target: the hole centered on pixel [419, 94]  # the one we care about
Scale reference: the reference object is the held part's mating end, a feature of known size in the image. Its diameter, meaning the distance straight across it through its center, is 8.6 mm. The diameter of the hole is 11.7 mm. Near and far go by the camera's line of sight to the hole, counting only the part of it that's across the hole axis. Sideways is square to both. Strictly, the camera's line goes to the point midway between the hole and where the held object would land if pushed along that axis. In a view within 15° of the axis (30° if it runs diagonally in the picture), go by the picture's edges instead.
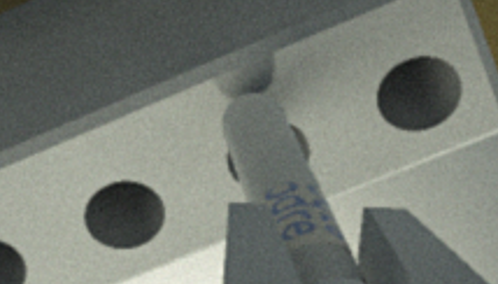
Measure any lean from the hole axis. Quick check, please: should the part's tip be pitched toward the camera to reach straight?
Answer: Yes

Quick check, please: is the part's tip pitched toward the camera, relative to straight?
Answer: No

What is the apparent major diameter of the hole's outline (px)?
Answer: 88 px

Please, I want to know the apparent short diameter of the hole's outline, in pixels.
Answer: 72 px

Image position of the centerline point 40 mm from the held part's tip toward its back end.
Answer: [303, 244]

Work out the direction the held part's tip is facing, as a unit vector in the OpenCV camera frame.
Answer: [0.03, -0.33, 0.94]

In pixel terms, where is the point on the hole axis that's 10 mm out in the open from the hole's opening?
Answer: [439, 129]

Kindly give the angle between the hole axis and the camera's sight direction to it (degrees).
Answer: 32 deg

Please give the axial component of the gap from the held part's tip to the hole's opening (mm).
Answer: 3 mm

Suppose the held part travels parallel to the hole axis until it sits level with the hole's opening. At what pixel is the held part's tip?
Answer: [248, 110]

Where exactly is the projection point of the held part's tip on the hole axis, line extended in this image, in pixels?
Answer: [425, 104]
